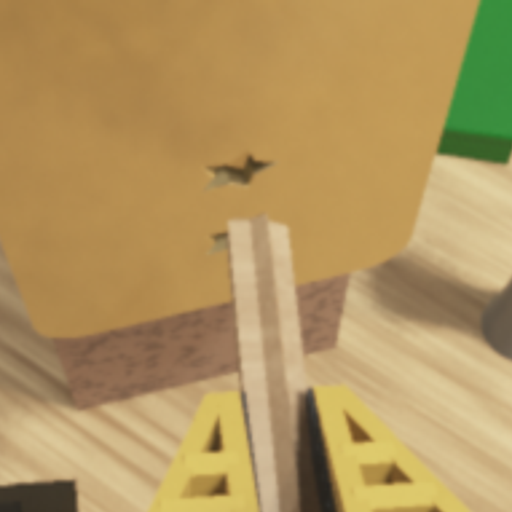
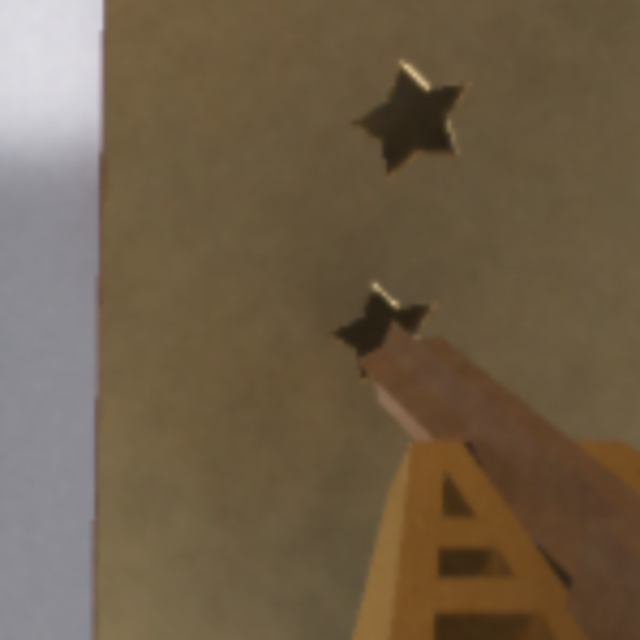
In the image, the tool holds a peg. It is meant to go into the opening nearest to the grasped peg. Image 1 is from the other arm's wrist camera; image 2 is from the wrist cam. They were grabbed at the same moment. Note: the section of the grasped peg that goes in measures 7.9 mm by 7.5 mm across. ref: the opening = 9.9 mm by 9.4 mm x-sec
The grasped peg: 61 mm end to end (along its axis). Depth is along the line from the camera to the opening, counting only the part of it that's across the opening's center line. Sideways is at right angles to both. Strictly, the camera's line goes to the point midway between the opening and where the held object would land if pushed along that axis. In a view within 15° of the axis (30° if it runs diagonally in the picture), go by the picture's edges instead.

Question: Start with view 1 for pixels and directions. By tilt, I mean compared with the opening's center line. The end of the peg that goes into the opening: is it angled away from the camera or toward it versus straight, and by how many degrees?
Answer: Away from the camera, 1.7°
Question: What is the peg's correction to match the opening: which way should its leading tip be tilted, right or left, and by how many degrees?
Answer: Left, 9.3 degrees
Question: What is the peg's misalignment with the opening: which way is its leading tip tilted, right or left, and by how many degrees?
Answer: Right, 9.3 degrees
